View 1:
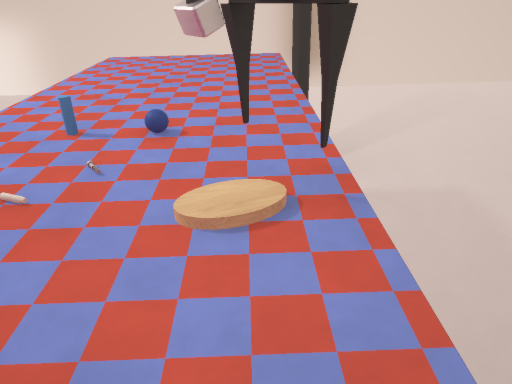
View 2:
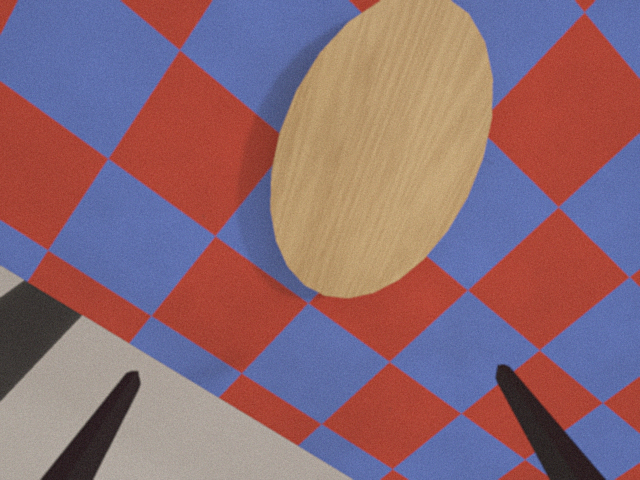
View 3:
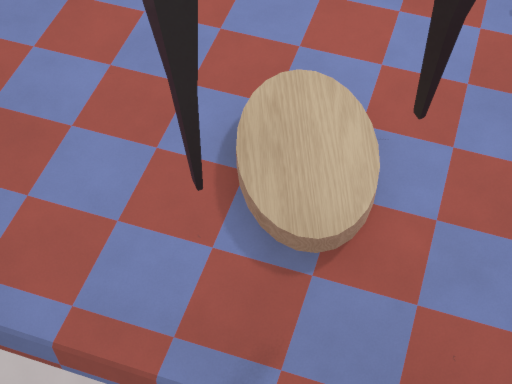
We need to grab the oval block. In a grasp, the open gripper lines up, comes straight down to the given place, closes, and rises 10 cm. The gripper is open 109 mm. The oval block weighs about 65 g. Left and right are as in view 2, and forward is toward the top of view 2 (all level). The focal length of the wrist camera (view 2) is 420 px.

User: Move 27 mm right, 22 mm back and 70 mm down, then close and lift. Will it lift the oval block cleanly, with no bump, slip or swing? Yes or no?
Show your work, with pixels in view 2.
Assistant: Open fingertips: (260, 315) and (487, 312)
Their height above the table: 8 mm
Way in: clear.
Between the pads: nothing. They close 9 mm to the side of it.
Answer: No
